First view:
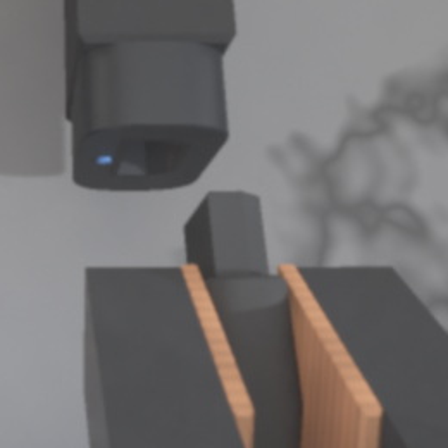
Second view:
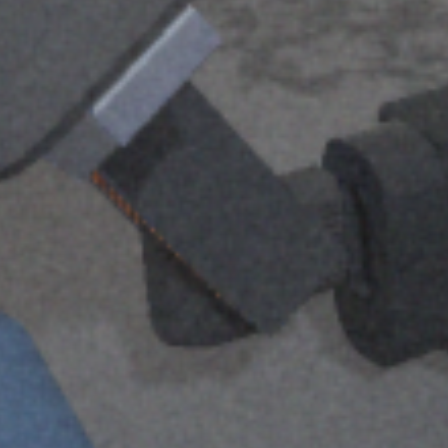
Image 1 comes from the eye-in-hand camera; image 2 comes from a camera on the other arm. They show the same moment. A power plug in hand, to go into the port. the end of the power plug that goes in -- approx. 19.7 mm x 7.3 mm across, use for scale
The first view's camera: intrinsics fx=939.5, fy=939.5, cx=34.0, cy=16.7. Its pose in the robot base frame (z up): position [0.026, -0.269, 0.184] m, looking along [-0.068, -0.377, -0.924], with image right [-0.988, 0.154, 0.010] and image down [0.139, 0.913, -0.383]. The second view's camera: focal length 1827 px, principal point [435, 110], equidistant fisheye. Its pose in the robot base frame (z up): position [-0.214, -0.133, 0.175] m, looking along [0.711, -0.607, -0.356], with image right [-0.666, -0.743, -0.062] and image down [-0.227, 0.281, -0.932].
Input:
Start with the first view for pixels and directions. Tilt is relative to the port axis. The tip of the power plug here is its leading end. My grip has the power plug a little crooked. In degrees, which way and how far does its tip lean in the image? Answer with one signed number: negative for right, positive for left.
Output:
2°

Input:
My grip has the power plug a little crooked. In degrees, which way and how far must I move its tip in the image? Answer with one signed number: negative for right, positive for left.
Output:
-2°

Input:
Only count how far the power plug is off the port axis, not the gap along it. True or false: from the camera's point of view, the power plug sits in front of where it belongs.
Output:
True

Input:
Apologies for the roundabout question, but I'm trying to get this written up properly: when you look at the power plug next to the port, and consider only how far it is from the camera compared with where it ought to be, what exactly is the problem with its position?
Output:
It's too close to the camera

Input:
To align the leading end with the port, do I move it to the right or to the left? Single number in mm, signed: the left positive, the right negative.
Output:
+10

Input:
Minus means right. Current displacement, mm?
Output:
-10 mm

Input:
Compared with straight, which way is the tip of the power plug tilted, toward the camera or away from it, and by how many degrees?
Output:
Away from the camera, 2°
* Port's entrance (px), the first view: [149, 158]
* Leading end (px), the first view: [221, 208]
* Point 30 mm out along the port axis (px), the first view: [160, 378]
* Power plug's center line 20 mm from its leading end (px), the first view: [238, 366]
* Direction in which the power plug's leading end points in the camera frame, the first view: [-0.03, -0.91, 0.41]
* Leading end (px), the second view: [333, 229]
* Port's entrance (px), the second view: [357, 242]
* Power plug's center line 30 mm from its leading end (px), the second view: [162, 278]
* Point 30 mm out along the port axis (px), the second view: [195, 294]
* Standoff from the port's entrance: 9 mm
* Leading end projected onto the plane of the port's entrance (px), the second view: [380, 214]
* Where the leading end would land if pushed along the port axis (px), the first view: [215, 144]

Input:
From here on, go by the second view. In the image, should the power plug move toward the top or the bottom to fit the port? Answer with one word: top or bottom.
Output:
bottom
